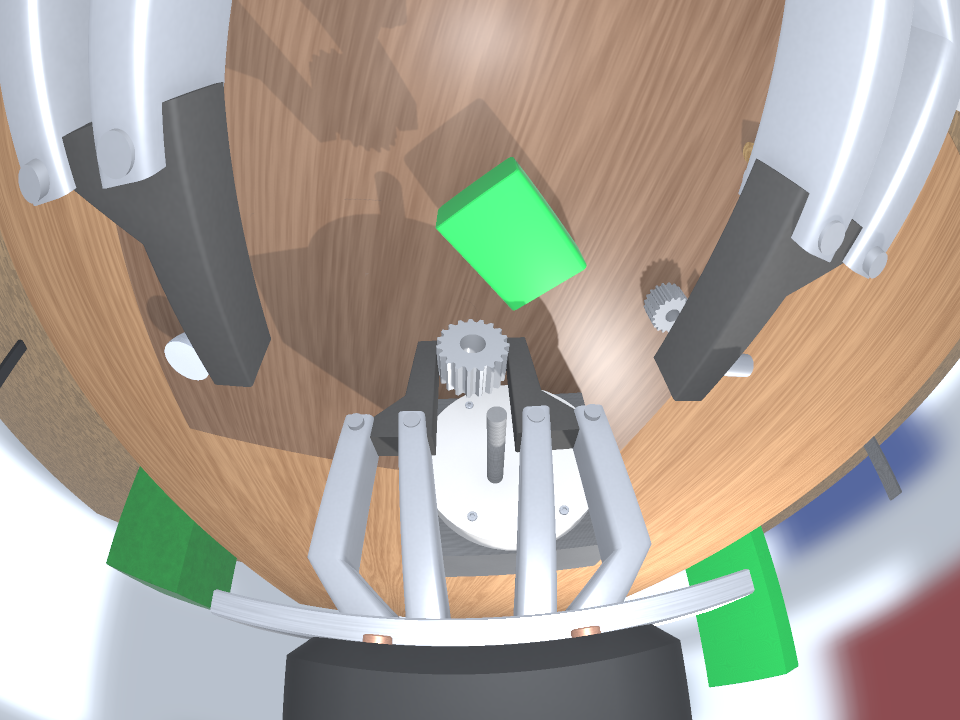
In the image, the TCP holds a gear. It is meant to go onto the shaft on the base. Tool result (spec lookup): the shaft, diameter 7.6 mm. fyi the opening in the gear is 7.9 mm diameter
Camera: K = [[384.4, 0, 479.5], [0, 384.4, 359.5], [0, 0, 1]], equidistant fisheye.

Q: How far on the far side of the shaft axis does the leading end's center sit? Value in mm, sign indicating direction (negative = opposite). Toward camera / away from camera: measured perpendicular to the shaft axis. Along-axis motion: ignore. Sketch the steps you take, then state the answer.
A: Leading end at (471, 370), shaft at (496, 414)
Gap along the axis ≈ 23.8 mm
Pushed straight on, it lands at (474, 414)
Its miss has a component of 0.0 px to the near side
Scale that way ≈ 2.16 px/mm
Offset = 0.0 / 2.16 = 0.0 mm
Answer: 0.0
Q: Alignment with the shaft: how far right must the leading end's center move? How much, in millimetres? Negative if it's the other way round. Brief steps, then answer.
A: Leading end at (471, 370), shaft at (496, 414)
Gap along the axis ≈ 23.8 mm
Pushed straight on, it lands at (474, 414)
Its miss has a component of 22.6 px left
Scale that way ≈ 2.7 px/mm
Offset = 22.6 / 2.7 = 8.4 mm
Answer: 8.4
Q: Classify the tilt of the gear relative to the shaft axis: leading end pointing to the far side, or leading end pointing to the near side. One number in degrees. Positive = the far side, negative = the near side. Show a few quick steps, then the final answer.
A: If it were straight, the gear would be seen about 43° from end-on
It's seen about 40° from end-on
Its back end leans 43 - 40 = 3° to the near side, so its leading end points to the far side
Answer: 3
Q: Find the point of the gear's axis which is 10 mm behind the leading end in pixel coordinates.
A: (472, 349)
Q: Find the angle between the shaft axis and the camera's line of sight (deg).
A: 37°
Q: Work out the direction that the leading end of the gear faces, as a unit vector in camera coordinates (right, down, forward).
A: [-0.04, 0.67, 0.75]
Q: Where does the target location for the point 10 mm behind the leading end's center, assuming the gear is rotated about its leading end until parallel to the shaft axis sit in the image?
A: (470, 348)
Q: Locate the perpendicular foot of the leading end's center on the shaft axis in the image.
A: (497, 370)
